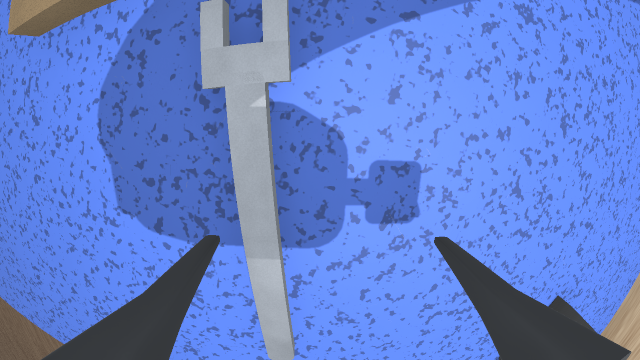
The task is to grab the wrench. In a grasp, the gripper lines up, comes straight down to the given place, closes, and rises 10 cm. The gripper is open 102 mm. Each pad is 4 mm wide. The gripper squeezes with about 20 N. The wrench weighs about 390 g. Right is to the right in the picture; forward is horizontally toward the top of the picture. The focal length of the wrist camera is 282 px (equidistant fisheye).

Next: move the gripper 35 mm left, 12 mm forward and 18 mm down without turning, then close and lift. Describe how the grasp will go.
It's held firmly, and lifts cleanly.

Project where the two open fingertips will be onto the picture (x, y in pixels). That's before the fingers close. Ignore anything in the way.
(167, 200) and (359, 205)
